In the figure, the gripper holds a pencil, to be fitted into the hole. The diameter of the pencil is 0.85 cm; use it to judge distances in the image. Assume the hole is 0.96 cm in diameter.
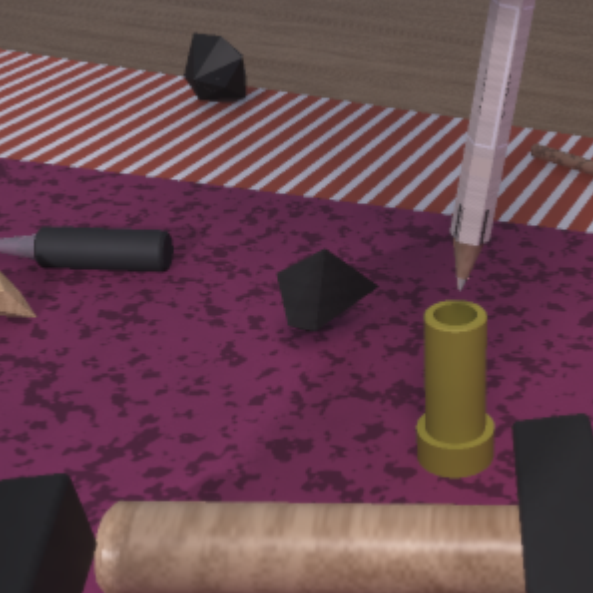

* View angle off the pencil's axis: 60.8 deg
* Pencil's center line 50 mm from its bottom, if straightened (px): (460, 65)
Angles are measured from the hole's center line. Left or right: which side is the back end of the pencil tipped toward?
Right
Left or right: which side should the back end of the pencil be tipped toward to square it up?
Left
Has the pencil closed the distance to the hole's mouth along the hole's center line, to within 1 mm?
No
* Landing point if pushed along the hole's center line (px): (459, 315)
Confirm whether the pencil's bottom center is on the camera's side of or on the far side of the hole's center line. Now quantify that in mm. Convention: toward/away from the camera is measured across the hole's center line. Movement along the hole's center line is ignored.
Camera's side, 0.6 mm
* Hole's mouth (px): (455, 314)
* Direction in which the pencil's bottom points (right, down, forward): [-0.18, 0.87, 0.46]
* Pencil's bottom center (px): (459, 289)
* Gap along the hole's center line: 6.6 mm
